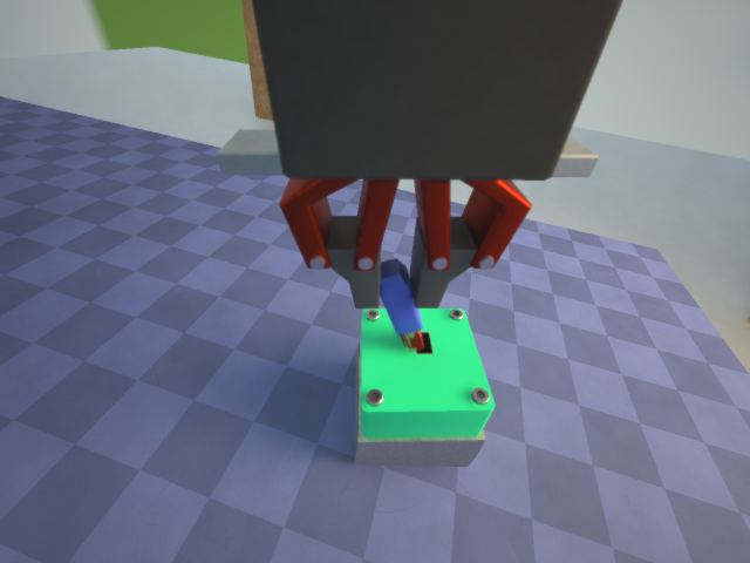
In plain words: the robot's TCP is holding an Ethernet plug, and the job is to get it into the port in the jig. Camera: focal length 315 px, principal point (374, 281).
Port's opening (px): (423, 342)
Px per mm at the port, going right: 2.1
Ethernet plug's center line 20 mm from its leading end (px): (405, 313)
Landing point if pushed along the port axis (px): (415, 343)
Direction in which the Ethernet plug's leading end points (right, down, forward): [0.30, 0.71, 0.63]

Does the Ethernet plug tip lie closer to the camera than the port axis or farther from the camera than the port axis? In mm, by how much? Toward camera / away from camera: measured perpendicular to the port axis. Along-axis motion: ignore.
1 mm closer

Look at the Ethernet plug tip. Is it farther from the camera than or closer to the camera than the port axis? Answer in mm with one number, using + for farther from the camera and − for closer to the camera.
-1
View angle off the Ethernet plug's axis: 38°
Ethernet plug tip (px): (415, 341)

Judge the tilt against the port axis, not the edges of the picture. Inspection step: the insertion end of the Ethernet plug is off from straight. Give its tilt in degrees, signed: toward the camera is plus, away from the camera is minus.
-5°
